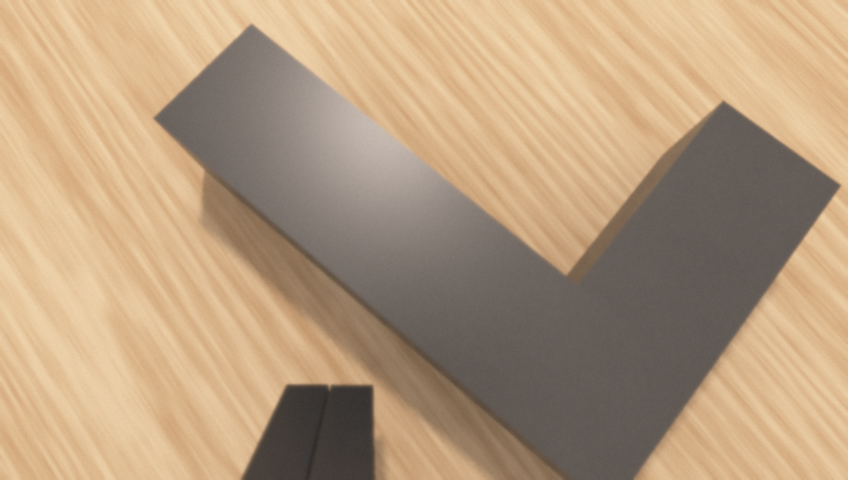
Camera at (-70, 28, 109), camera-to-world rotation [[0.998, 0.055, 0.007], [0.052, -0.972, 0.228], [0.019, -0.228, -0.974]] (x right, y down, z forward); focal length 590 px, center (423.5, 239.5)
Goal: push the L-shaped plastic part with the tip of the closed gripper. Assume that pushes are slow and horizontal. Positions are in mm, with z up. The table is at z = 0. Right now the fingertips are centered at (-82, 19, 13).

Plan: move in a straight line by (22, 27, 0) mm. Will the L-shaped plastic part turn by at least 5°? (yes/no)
no

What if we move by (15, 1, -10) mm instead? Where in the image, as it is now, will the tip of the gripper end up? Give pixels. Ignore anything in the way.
(427, 430)

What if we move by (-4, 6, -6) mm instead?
(313, 392)
